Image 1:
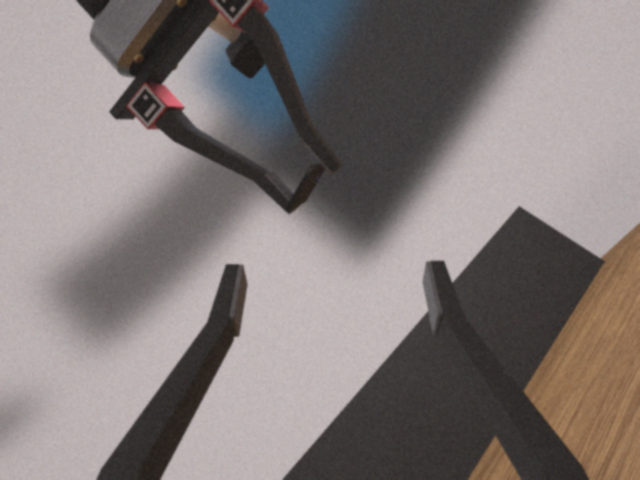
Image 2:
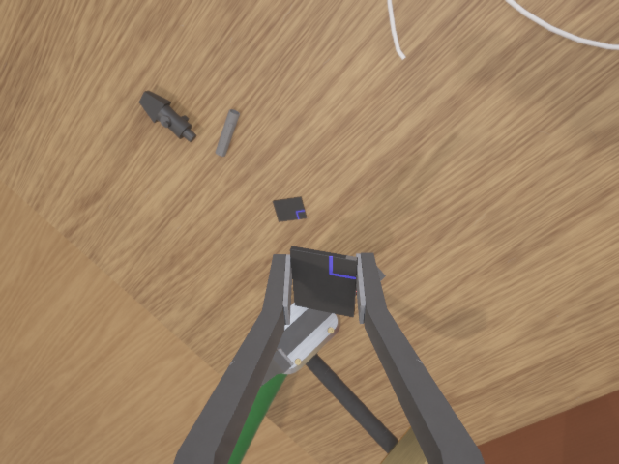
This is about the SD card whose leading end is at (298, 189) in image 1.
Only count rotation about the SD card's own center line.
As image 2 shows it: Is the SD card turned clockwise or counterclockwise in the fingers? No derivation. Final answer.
Clockwise
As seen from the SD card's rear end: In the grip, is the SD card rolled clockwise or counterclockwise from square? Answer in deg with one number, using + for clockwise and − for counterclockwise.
15
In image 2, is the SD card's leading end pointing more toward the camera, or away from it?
Away
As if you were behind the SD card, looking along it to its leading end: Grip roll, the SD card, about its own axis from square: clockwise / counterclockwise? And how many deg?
15° clockwise
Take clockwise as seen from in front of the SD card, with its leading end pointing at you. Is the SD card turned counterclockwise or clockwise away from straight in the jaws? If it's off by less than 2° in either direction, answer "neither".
Counterclockwise
